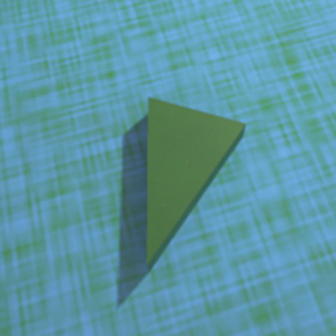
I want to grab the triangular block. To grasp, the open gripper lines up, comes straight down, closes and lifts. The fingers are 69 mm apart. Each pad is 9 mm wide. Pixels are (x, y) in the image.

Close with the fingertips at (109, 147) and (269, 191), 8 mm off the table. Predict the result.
It's held firmly, and lifts cleanly.
